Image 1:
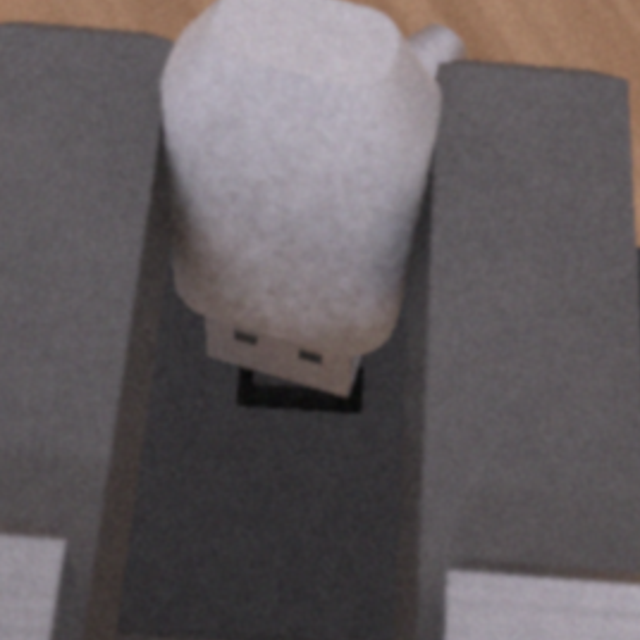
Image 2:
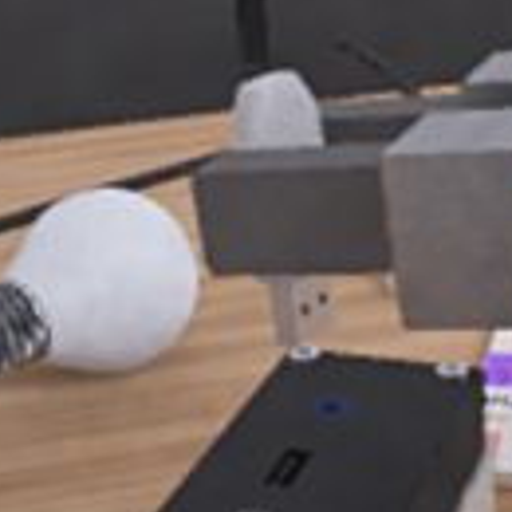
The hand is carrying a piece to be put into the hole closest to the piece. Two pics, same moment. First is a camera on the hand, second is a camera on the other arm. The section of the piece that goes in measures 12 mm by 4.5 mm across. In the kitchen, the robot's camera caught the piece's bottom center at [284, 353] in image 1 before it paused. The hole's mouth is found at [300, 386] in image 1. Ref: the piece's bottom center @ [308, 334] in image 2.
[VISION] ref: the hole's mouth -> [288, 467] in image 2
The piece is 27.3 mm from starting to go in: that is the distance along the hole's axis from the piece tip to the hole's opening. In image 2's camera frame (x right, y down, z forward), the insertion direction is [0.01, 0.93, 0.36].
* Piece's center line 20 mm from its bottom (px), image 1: [292, 233]
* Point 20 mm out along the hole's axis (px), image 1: [295, 317]
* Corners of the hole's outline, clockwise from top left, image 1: [239, 358], [365, 366], [362, 414], [235, 406]
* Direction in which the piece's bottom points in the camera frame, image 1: [-0.06, 0.55, 0.83]
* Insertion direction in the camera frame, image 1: [-0.01, 0.45, 0.89]
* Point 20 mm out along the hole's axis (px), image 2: [280, 368]
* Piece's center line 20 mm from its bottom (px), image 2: [289, 222]
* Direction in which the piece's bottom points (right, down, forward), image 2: [0.11, 0.95, 0.29]
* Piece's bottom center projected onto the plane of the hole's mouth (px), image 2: [318, 472]
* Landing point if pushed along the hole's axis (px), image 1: [293, 442]

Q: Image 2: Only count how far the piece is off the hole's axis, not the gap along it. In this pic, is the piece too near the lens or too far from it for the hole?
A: Too near

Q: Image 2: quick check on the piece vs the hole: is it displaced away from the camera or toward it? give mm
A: toward the camera, 2.4 mm

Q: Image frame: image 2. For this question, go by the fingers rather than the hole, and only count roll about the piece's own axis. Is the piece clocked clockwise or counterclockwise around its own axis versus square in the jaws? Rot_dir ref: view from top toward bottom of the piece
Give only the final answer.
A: Clockwise

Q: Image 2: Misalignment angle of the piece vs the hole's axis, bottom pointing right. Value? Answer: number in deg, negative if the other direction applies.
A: 5

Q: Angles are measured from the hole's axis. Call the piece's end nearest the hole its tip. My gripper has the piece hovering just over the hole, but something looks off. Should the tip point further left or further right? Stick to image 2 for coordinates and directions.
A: Further left.

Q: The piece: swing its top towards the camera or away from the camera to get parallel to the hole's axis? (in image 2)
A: Towards

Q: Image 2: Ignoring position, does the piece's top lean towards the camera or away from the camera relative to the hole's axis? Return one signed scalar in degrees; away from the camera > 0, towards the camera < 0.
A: 5

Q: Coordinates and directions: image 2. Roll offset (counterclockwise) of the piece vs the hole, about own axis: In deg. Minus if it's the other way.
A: -13

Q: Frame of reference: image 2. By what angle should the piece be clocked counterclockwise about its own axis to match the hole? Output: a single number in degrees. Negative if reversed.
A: 13

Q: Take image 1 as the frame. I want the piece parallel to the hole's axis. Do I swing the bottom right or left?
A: Right

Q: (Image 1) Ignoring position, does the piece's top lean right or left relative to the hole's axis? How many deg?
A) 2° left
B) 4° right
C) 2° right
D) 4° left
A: B
